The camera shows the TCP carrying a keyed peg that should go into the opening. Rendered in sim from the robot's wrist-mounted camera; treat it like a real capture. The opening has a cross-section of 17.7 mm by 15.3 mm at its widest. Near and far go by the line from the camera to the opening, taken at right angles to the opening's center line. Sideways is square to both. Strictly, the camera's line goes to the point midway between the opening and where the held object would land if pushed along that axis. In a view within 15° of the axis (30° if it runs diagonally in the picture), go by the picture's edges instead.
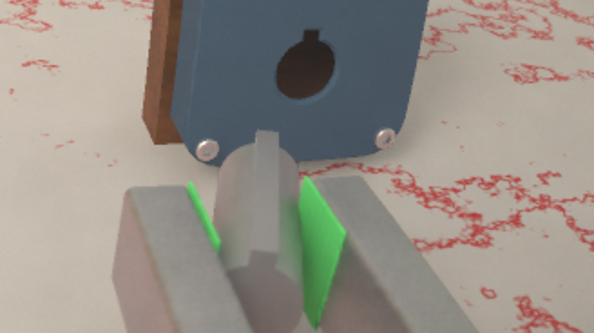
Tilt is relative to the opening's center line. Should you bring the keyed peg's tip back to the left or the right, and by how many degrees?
The left, 12.8°
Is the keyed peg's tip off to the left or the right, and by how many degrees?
The right, 12.8°
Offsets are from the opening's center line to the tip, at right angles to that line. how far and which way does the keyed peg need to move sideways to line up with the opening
20.8 mm right
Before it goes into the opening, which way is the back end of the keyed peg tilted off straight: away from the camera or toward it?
The back end is tilted 16.1° toward the camera.
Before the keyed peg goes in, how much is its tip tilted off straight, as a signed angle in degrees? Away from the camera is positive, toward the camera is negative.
+16.1°
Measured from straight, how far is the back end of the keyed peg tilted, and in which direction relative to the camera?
16.1°, toward the camera
